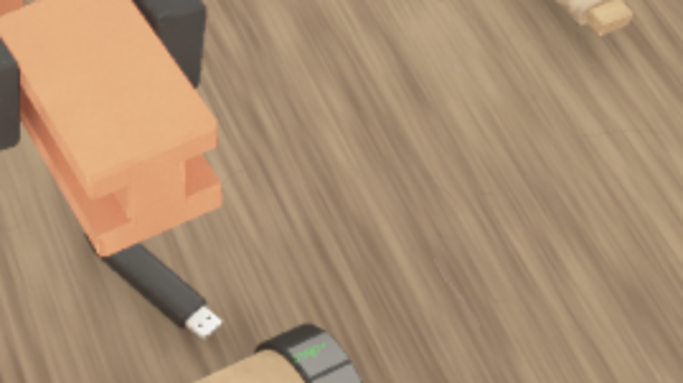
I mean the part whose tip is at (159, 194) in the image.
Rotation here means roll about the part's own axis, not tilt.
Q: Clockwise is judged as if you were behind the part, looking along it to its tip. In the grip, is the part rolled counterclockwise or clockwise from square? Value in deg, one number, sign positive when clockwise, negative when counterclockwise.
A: 9

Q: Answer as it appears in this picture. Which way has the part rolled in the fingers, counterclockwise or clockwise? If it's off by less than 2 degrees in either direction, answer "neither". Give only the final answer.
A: Counterclockwise

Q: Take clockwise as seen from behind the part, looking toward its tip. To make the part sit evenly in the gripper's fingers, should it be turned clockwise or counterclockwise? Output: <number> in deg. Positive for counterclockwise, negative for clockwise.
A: 9

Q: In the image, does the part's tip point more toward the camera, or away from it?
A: Toward
